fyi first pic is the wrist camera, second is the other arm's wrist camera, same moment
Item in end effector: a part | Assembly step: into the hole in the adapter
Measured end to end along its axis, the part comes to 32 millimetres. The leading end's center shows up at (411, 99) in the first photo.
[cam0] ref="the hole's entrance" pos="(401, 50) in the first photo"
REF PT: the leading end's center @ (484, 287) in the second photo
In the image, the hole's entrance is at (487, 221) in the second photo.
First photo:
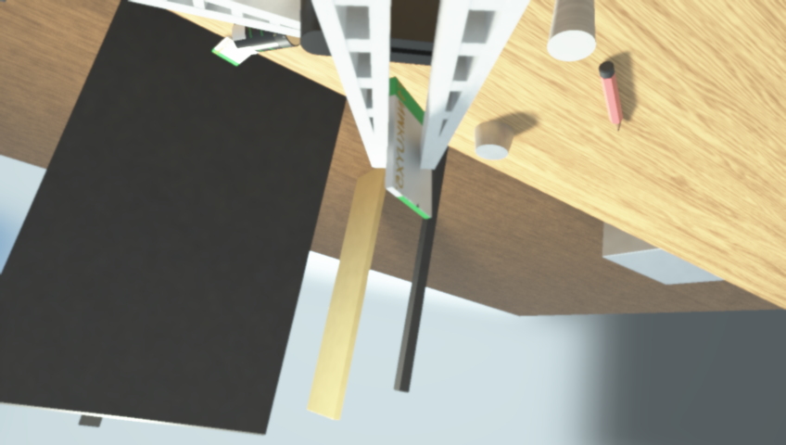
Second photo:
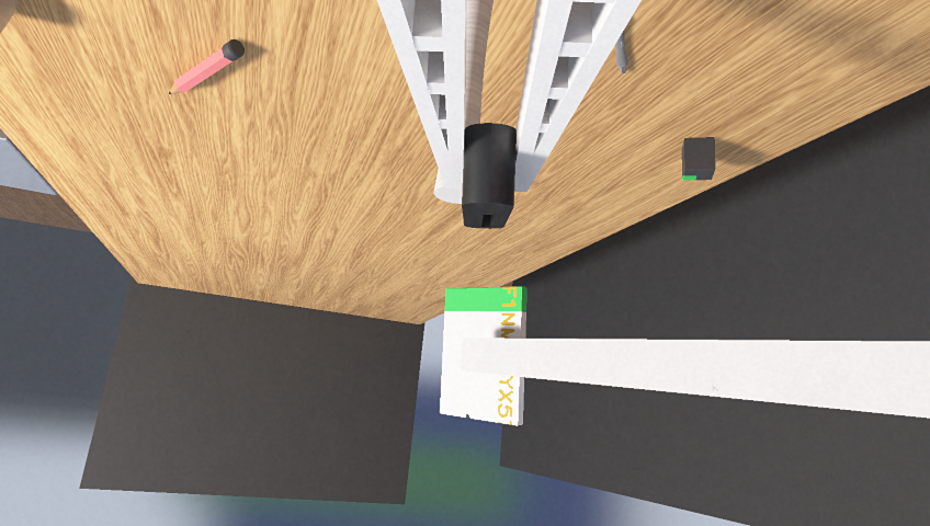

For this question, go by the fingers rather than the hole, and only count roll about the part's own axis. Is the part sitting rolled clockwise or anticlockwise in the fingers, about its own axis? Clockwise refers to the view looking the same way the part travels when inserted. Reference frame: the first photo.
anticlockwise
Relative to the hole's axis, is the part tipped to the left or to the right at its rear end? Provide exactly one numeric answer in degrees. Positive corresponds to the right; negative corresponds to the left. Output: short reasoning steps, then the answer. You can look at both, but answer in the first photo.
Leading end at (411, 99)
30 mm back along its center line: (409, 197)
If it were straight, that would be at (418, 197)
The difference has a component of 8.4 px to the left
At about 3.77 px/mm, that's 8.4 / 3.77 = 2.2 mm
Its rear end leans asin(2.2 / 30) = 4° that way, so its leading end points to the right
=> -4
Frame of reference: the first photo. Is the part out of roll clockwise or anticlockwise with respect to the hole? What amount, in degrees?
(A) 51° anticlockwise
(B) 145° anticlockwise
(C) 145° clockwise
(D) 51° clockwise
D
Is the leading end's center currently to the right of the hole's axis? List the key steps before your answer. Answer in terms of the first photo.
Leading end at (411, 99), hole at (401, 50)
Gap along the axis ≈ 16.4 mm
Pushed straight in, it lands at (408, 51)
Its miss has a component of 6.2 px to the right
Scale that way ≈ 3.39 px/mm
Offset = 6.2 / 3.39 = 1.8 mm
=> yes
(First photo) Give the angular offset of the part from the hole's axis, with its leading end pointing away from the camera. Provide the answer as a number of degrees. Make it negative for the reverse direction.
1
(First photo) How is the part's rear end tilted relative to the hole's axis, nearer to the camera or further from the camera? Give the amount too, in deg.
1° nearer
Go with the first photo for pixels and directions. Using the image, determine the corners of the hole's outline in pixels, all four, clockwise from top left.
(361, 43), (442, 52), (440, 57), (360, 49)
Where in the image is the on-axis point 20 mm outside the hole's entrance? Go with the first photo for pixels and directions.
(405, 110)
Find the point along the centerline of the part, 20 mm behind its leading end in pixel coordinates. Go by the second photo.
(481, 368)
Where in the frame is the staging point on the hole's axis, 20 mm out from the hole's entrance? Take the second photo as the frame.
(484, 302)
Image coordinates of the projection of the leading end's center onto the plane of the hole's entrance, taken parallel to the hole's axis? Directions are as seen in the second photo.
(487, 222)
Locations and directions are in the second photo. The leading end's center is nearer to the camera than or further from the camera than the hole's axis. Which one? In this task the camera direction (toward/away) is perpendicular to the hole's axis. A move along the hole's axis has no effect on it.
further
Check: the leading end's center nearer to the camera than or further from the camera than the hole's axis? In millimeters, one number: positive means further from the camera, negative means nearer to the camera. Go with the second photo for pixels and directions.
1.9
